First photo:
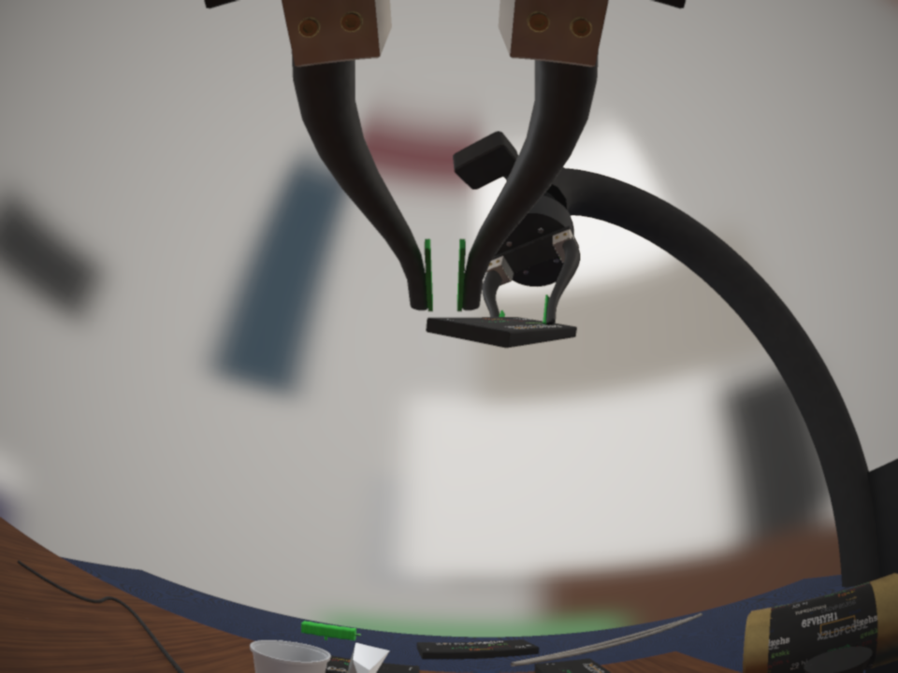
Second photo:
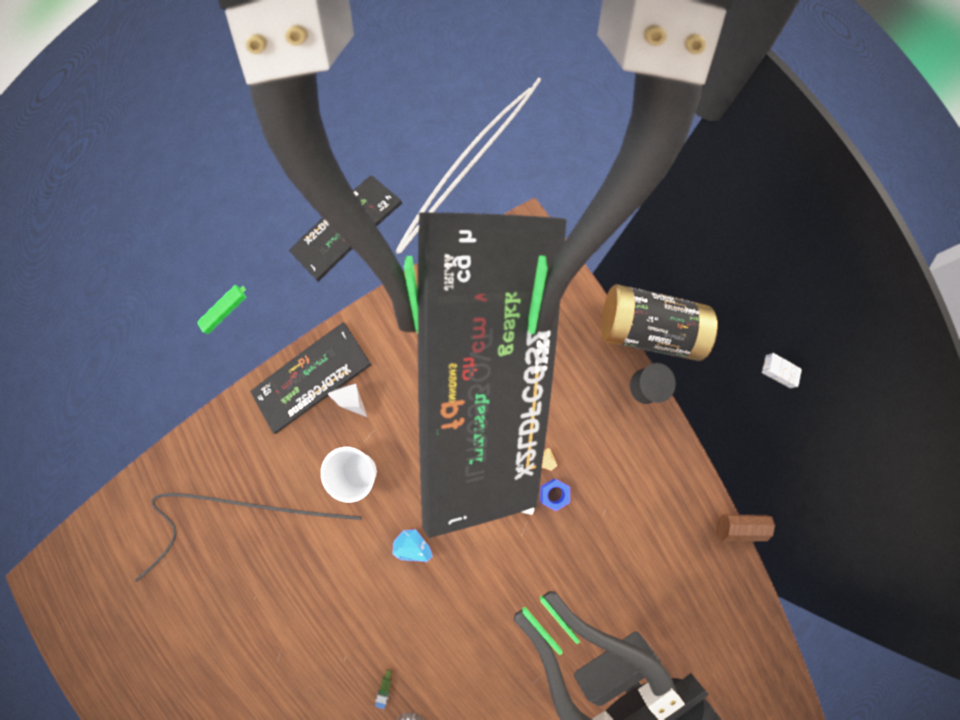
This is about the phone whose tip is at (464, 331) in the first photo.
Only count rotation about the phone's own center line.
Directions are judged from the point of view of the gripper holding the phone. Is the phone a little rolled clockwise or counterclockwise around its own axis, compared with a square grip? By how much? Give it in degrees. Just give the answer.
Counterclockwise, 26°
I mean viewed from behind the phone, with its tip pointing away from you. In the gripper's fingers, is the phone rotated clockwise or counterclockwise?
Counterclockwise
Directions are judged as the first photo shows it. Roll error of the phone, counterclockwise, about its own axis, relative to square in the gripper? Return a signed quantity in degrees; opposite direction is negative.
-26
